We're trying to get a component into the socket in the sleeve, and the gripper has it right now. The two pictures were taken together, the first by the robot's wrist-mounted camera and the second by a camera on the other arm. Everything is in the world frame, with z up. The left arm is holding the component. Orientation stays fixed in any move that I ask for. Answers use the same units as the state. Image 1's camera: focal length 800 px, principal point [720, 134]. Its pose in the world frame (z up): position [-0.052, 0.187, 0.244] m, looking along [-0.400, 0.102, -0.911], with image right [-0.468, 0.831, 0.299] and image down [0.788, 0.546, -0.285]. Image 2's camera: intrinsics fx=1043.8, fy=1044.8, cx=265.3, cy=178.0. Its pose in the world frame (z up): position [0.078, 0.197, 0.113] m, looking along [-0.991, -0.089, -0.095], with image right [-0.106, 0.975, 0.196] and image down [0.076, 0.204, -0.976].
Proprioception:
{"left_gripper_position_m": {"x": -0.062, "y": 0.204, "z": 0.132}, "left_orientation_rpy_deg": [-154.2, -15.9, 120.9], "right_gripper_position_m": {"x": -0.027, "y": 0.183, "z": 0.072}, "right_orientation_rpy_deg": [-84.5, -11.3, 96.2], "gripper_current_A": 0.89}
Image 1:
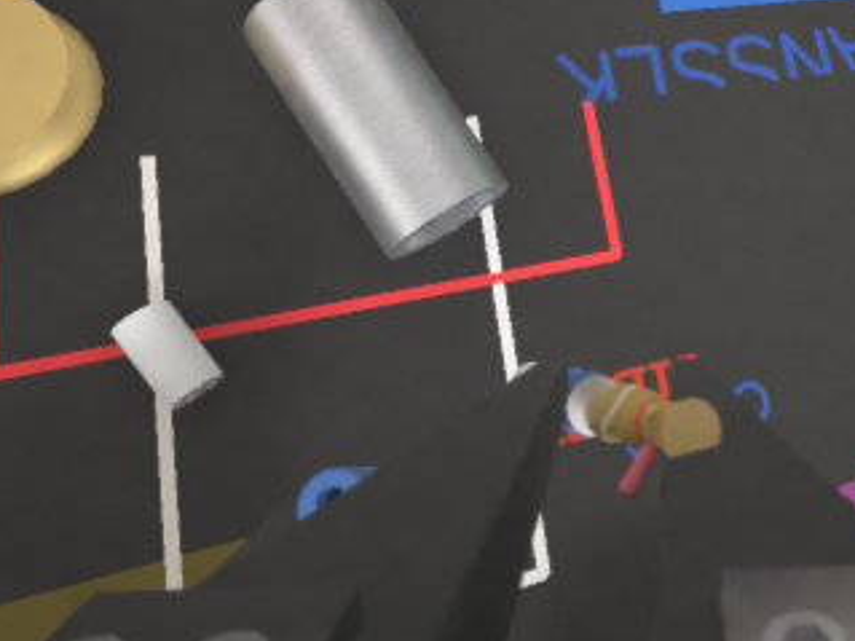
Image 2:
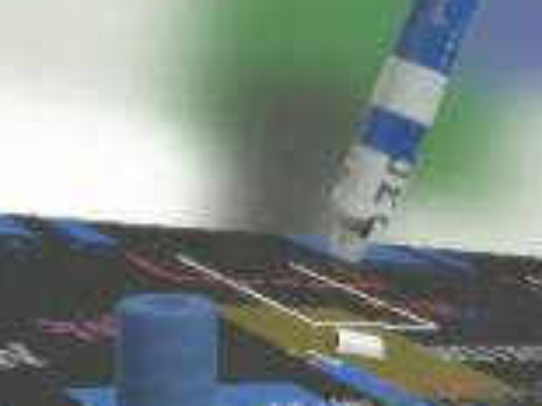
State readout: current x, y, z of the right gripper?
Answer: {"x": -0.027, "y": 0.183, "z": 0.072}
